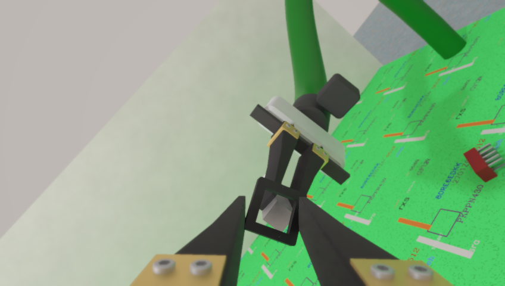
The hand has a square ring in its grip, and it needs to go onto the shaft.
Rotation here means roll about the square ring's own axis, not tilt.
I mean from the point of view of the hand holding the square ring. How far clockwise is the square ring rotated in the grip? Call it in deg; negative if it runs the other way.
+16
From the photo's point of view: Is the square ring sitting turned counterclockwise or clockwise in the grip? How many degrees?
clockwise, 16 degrees
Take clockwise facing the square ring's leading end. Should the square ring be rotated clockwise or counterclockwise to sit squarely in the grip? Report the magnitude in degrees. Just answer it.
clockwise, 16 degrees
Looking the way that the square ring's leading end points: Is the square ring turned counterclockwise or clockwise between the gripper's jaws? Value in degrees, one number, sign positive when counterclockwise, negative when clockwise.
-16
